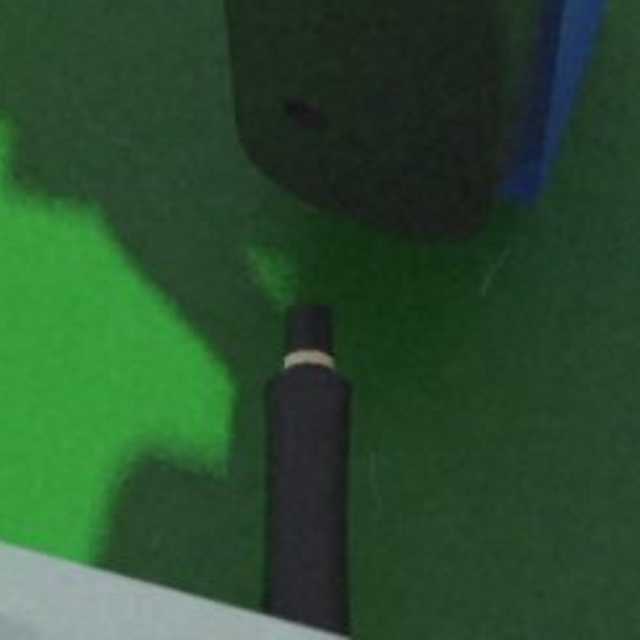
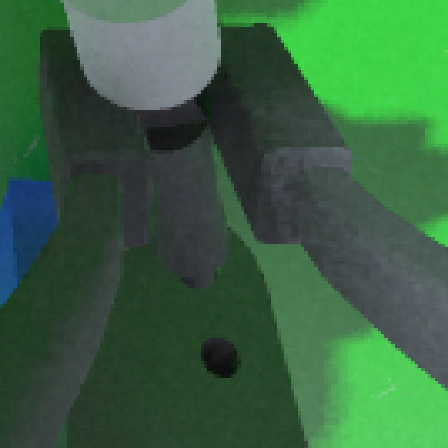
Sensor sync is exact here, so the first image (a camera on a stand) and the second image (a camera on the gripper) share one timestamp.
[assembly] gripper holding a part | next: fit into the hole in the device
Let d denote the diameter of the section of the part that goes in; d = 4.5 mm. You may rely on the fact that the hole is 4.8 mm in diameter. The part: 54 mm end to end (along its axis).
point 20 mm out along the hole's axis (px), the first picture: [229, 293]
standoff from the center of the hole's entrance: 18.3 mm
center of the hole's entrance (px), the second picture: [220, 356]
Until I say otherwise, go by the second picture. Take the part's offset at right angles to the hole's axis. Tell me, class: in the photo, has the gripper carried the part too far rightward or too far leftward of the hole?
It has carried it too far leftward.
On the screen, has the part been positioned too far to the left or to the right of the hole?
It has been positioned too far to the left.
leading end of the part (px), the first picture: [309, 313]
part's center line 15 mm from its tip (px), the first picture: [307, 472]
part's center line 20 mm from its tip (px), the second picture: [178, 180]
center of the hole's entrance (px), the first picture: [307, 116]
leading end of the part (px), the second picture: [197, 269]
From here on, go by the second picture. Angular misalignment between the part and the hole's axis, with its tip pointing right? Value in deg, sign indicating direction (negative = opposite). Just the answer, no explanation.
+21
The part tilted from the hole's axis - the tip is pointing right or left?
right
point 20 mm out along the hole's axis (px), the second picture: [272, 281]
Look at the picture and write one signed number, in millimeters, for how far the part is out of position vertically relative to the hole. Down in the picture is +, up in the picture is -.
-1.7 mm
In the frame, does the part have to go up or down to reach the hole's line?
It has to go down in the frame.
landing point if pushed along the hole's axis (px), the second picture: [157, 339]
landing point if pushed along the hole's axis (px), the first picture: [376, 149]
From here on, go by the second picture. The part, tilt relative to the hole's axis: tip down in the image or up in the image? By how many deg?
2° up
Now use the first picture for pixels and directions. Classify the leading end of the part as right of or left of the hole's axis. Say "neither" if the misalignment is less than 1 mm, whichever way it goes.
right
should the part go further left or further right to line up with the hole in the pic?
further left
